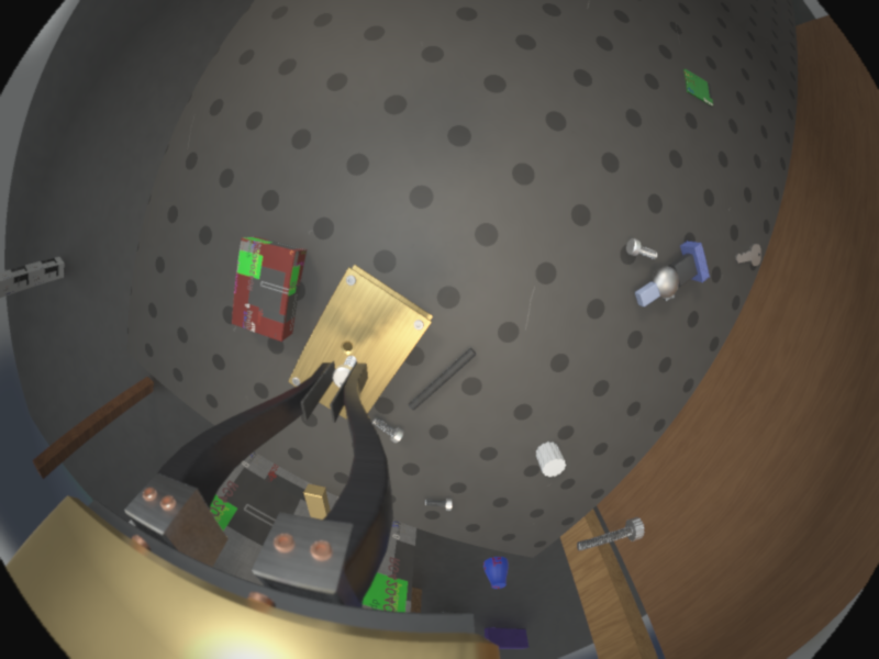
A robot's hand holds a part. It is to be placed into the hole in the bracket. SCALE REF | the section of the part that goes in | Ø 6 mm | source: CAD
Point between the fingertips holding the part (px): [346, 369]
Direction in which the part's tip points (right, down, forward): [-0.10, -0.29, 0.95]
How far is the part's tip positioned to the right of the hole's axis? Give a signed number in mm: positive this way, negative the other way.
+9.0
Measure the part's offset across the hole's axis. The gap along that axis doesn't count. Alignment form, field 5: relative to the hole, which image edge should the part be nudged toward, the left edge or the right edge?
Left edge
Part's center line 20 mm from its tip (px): [344, 376]
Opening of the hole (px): [347, 347]
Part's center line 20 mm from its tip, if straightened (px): [341, 376]
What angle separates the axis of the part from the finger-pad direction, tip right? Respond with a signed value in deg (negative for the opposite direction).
-5.5
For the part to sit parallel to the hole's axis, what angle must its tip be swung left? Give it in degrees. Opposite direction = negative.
-5.5
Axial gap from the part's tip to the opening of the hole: 22.1 mm
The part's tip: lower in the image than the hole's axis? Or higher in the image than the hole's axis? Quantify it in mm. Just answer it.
Higher, 0.8 mm
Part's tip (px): [351, 360]
